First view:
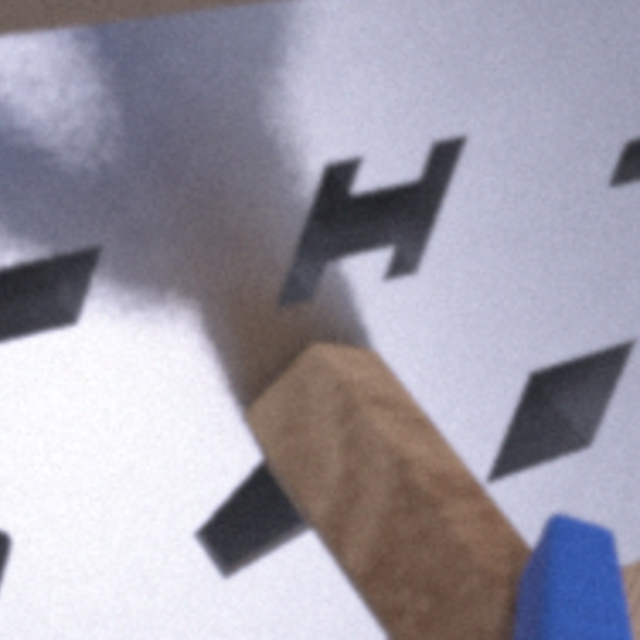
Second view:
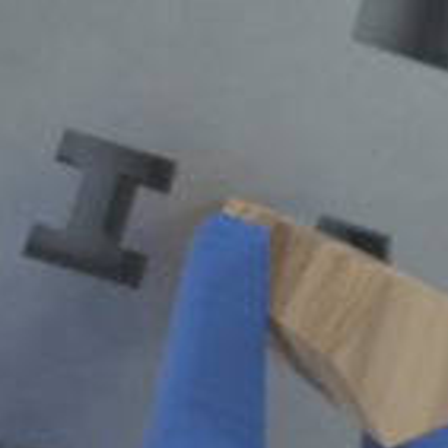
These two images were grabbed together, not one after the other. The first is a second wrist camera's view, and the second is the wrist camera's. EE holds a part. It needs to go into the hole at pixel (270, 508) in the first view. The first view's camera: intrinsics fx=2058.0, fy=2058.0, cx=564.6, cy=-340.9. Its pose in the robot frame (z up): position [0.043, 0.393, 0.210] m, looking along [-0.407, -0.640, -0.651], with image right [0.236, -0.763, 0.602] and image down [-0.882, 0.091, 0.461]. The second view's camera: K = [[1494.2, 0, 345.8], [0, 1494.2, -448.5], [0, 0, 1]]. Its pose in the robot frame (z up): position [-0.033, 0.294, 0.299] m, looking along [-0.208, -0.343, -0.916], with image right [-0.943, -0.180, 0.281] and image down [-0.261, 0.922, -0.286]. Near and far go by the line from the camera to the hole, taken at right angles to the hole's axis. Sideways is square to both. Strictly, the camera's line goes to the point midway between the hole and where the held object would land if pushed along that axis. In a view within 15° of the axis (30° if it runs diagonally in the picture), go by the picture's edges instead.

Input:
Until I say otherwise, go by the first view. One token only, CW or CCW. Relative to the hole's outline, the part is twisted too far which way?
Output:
CW

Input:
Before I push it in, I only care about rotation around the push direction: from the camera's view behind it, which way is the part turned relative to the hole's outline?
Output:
Clockwise

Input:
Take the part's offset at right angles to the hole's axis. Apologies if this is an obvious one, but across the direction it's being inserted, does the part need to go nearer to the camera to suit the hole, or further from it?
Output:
further

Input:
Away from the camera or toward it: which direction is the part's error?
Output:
Toward the camera.

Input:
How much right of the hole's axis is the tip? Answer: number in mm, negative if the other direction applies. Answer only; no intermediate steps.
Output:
7.1

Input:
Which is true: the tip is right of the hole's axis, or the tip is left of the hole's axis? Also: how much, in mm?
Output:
7.1 mm right

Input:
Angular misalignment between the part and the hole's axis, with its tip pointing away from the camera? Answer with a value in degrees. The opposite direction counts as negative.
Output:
-1

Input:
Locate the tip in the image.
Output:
(309, 398)

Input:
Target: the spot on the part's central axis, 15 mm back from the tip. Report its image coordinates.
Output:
(415, 543)

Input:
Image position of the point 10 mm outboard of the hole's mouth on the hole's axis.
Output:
(337, 603)

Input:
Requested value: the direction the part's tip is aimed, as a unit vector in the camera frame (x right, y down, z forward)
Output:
[-0.60, -0.47, 0.65]

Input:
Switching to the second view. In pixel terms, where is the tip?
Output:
(245, 254)

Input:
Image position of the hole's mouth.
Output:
(342, 279)

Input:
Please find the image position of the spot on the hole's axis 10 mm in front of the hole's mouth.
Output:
(368, 294)

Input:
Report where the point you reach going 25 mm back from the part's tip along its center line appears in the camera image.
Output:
(305, 292)

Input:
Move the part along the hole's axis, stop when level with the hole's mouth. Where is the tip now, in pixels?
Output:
(245, 253)

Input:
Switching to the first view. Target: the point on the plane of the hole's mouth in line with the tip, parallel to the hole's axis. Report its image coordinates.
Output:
(307, 396)
